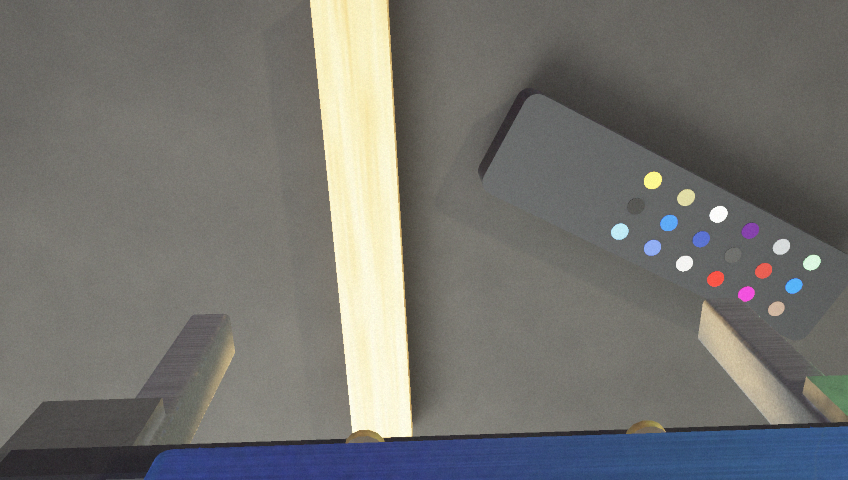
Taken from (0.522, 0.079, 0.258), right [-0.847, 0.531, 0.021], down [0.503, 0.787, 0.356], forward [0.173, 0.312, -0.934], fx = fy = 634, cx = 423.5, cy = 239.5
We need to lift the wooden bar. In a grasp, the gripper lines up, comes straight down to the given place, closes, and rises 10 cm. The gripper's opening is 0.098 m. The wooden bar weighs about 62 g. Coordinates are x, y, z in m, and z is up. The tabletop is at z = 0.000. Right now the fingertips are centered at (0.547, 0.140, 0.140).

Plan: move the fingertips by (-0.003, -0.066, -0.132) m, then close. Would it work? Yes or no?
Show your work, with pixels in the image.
Open fingertips: (222, 21) and (486, 14)
Their height above the table: 0.007 m
Way in: clear.
The fingers overlap it by 0.012 m from their tips.
Width at the pads: 0.026 m
Once gripped, the pads press on it head-on.
Weight: about 62 g
Center of mass: (369, 245), 0.090 m horizontally from the middle of where it's gripped
The pads can hold that.
Answer: Yes
